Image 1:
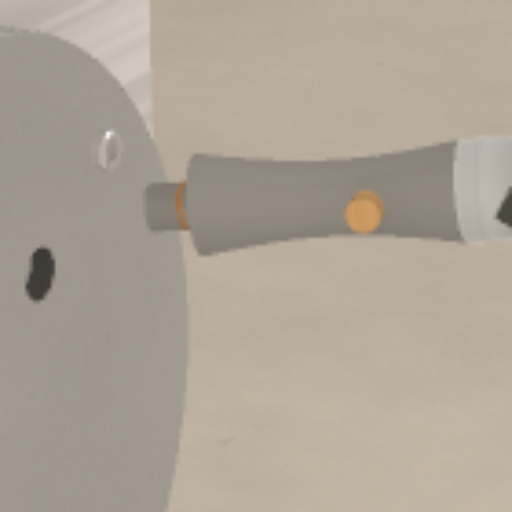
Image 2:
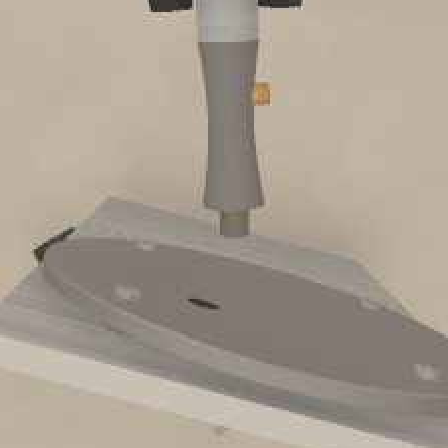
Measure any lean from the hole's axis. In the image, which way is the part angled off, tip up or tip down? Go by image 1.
Tip down

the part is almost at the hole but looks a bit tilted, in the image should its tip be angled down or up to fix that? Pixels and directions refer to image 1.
its tip should be angled up.

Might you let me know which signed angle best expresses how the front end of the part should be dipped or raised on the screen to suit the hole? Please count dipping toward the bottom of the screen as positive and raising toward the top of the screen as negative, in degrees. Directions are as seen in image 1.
-14°

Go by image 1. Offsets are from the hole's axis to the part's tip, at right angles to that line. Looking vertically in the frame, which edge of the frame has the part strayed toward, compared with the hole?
The top edge

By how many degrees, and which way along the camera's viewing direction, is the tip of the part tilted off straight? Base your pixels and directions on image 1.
13° toward the camera

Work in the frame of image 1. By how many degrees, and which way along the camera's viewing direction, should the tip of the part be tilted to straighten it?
13° away from the camera

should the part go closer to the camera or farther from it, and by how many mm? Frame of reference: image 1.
farther from the camera, 5.8 mm

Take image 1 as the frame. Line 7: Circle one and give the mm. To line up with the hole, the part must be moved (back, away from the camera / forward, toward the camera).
Back, away from the camera, 5.8 mm

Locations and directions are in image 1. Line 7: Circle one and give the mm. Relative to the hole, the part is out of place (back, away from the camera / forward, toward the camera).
Forward, toward the camera, 5.8 mm
